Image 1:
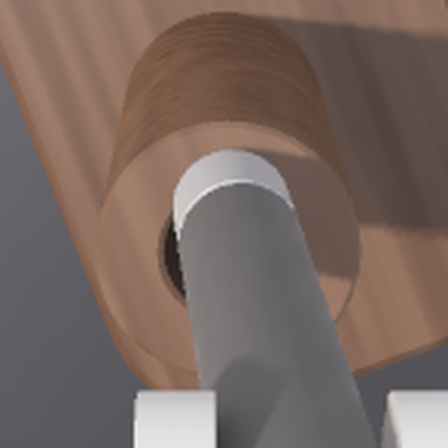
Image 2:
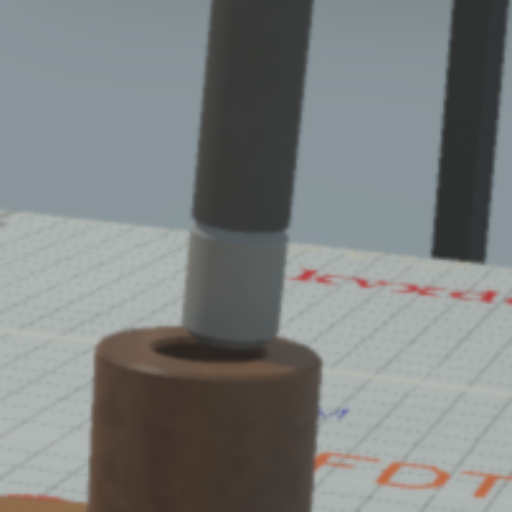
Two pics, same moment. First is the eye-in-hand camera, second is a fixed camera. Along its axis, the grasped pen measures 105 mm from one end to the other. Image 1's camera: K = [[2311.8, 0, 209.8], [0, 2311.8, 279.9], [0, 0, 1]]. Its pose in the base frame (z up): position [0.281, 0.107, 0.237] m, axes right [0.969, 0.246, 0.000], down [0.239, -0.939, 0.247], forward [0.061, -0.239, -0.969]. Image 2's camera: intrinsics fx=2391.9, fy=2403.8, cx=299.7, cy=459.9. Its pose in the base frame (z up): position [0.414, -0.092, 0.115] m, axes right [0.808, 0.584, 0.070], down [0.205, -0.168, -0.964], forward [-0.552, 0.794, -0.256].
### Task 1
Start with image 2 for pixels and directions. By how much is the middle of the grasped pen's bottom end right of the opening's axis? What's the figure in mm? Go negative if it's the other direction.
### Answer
2
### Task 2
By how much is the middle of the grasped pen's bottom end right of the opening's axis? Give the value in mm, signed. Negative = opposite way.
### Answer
2
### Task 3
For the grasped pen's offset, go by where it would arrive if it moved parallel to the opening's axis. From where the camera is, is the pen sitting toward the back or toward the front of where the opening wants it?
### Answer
back
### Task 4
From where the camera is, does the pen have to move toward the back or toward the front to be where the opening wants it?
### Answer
front
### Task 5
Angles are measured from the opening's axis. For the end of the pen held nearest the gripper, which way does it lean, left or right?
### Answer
right
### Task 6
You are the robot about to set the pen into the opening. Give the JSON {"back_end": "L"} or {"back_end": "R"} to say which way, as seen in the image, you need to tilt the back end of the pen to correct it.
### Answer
{"back_end": "L"}
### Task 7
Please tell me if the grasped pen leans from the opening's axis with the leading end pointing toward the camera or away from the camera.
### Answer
Away
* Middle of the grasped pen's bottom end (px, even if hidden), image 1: (230, 203)
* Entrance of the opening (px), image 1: (228, 253)
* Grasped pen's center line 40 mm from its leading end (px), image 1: (276, 385)
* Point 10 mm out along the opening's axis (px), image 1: (229, 287)
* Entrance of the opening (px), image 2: (209, 349)
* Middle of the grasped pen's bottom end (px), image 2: (229, 337)
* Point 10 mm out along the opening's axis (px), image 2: (216, 234)
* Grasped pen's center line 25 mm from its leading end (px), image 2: (257, 52)
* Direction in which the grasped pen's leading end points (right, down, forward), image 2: [-0.11, 0.94, 0.32]
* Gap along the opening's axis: 0 mm
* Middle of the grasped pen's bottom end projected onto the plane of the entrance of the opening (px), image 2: (228, 342)
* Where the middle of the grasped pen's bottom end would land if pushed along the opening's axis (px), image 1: (230, 202)
